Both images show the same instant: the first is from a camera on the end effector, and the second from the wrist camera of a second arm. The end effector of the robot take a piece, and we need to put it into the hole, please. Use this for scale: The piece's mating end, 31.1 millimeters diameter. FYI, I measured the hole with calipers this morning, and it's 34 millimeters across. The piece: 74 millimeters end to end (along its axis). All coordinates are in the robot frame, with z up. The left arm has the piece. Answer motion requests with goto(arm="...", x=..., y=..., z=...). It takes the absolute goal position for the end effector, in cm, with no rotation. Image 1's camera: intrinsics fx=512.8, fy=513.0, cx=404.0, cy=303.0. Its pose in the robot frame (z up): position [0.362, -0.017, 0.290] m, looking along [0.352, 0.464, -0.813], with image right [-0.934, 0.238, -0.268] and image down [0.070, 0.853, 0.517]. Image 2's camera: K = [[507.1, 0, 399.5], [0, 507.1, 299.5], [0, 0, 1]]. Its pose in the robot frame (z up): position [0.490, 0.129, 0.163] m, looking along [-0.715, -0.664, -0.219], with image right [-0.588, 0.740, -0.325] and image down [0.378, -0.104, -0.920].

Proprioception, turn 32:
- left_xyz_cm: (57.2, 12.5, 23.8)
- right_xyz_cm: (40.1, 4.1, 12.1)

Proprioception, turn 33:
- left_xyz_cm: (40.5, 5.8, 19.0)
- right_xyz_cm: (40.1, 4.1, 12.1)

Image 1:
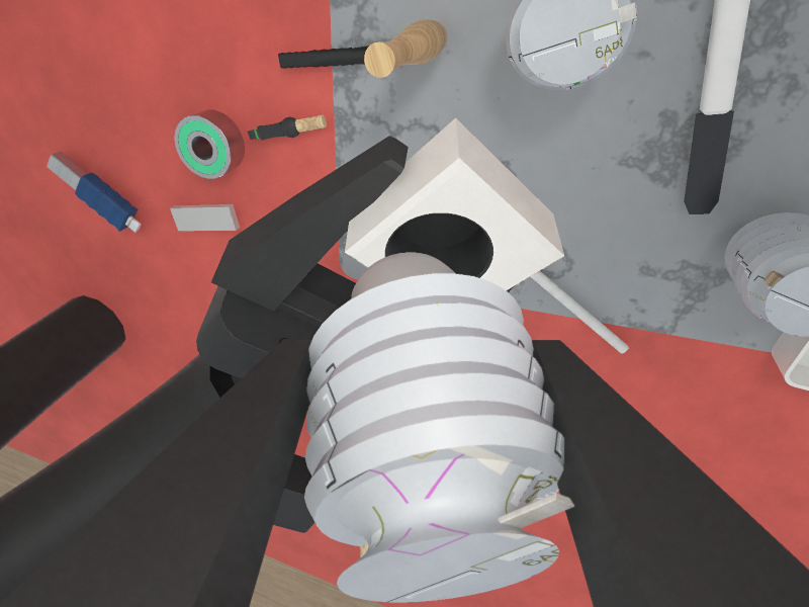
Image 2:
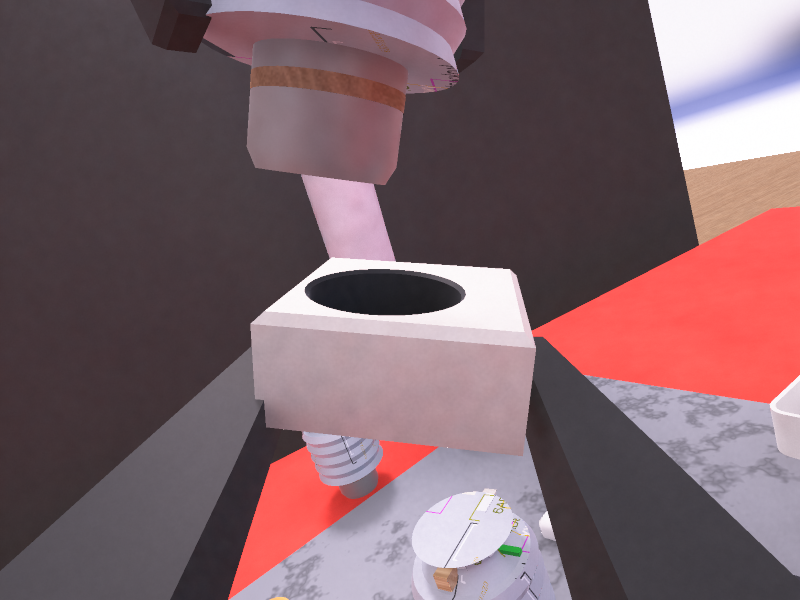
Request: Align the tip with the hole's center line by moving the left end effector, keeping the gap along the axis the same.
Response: goto(arm="left", x=39.8, y=6.9, z=18.5)
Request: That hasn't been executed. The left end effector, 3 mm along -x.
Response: goto(arm="left", x=40.2, y=5.8, z=19.0)
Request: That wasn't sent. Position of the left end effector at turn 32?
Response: (57.2, 12.5, 23.8)
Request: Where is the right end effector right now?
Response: (40.1, 4.1, 12.1)
